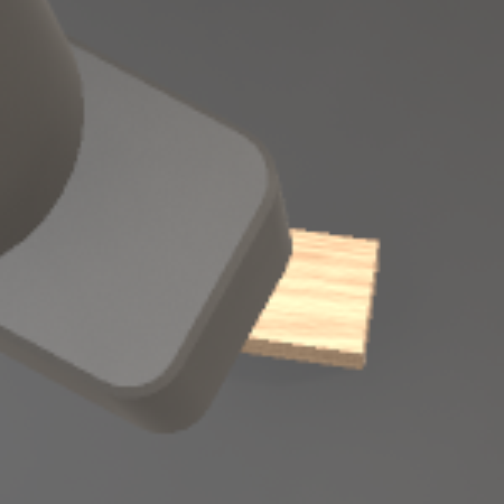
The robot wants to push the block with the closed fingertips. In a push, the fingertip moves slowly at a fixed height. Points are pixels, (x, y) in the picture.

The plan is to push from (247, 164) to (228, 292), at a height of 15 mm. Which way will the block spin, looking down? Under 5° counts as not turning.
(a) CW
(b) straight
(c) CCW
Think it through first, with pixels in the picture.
In the picture, it goes mostly down.
The center of mass is at (298, 296). Projected to the push's height, it's at (297, 292).
The push's line passes left of the center of mass.
Pushing down, left of the center of mass, turns it counterclockwise.
Answer: c
